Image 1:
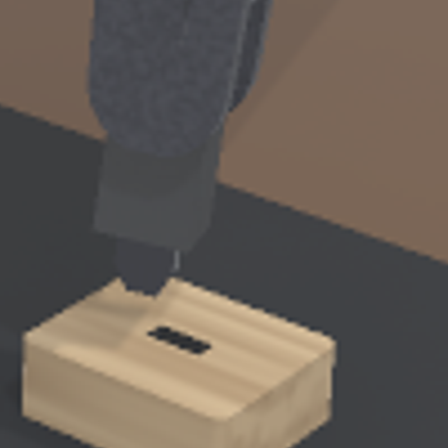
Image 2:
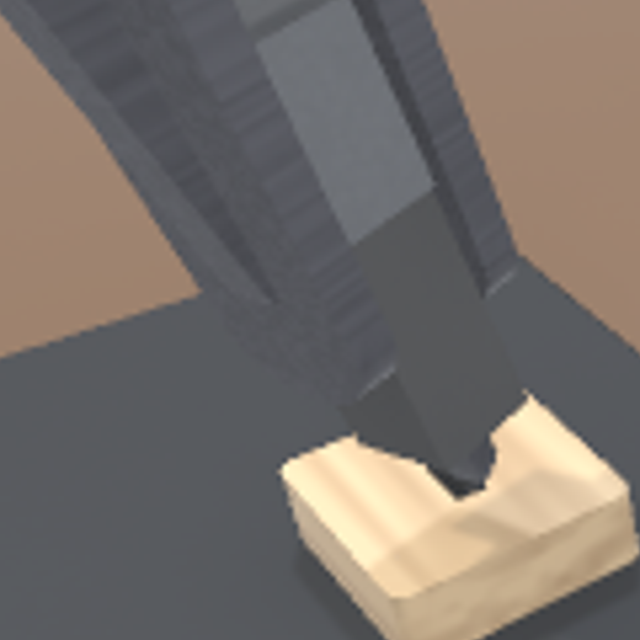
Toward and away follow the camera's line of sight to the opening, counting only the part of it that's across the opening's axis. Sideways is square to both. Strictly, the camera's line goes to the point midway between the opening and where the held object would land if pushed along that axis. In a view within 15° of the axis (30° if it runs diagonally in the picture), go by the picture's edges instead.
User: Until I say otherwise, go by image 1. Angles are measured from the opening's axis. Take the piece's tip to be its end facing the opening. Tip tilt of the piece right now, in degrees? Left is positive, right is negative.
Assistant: +5°
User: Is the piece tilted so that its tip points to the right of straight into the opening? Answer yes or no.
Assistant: no
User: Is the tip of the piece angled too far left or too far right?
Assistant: Too far left
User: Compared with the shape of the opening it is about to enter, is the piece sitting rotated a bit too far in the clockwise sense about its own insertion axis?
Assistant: No
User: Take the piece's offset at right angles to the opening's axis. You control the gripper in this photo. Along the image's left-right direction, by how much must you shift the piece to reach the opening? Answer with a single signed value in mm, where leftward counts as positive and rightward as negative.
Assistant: -3 mm
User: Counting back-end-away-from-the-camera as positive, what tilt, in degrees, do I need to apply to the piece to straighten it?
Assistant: -7 degrees
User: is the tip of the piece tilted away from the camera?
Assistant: no
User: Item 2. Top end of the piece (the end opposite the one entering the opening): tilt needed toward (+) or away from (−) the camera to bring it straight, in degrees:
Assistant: 7°
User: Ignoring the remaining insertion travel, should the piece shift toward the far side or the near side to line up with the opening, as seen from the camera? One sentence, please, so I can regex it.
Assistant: It should shift toward the near side.
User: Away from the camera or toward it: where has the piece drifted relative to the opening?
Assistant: Away from it
